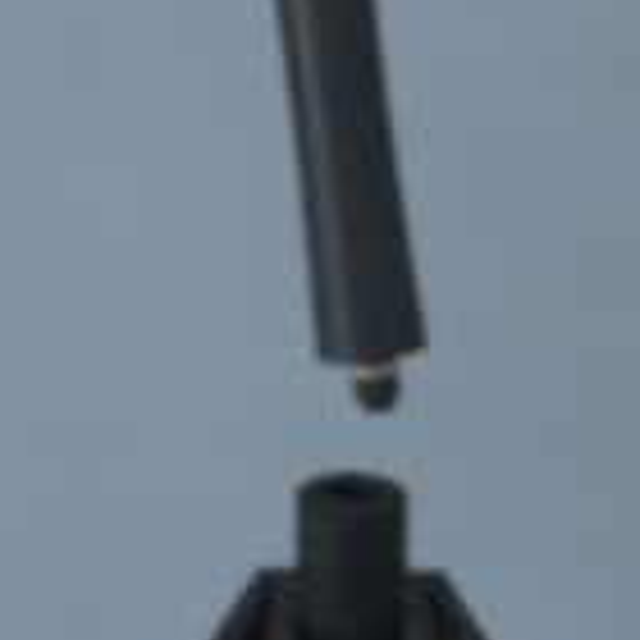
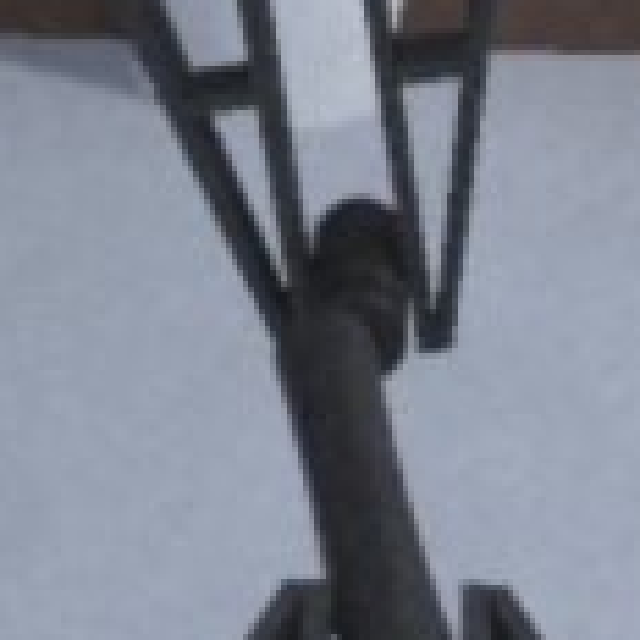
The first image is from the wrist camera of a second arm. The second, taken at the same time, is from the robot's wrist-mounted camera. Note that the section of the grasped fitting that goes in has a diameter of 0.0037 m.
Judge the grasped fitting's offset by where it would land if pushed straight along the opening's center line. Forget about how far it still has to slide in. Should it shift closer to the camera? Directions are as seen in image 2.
No
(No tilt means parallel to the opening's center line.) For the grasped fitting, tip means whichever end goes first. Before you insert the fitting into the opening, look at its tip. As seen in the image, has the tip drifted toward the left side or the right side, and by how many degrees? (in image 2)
The left side, 9.4 degrees
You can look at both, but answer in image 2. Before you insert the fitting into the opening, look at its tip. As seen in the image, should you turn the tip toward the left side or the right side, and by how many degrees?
The right side, 9.4 degrees
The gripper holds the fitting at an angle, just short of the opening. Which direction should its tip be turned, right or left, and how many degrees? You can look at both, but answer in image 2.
Right, 9.4 degrees
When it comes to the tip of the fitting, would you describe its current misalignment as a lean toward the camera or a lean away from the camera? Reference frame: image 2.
Toward
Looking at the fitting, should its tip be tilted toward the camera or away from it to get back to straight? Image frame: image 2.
away
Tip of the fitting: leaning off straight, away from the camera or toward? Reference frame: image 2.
Toward
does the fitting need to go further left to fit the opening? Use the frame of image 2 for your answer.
no
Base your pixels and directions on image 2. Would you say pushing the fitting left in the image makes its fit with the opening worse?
Yes
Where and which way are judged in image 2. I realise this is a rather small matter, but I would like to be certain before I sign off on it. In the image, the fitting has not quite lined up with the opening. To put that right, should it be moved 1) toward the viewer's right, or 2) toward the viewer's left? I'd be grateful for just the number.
1
